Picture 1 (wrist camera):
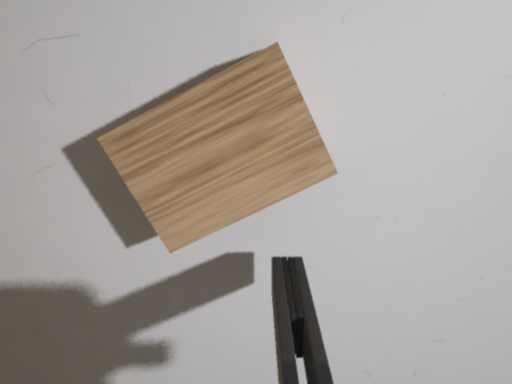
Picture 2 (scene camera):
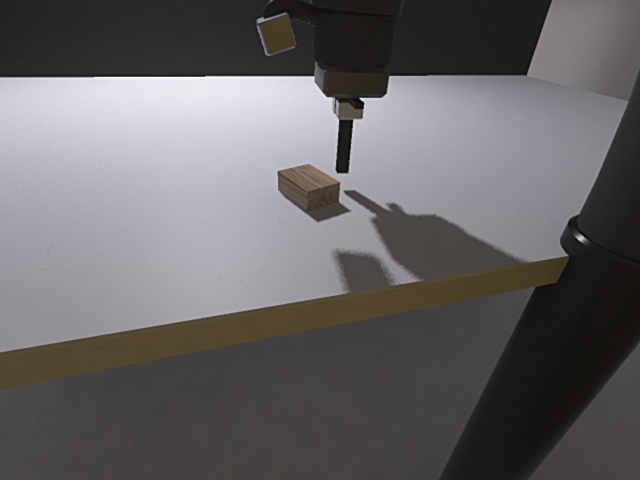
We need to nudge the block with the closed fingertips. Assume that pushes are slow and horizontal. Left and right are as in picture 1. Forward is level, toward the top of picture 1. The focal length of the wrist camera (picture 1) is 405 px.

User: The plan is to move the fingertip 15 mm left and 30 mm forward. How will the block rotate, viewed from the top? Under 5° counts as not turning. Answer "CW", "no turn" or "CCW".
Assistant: no turn

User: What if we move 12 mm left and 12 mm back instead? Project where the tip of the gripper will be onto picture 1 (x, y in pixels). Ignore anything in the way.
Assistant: (250, 307)

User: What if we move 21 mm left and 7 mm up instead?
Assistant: (219, 285)

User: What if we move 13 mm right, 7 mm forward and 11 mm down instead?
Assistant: (323, 239)

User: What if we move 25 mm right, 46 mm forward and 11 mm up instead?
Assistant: (391, 136)

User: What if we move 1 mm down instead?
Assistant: (286, 271)
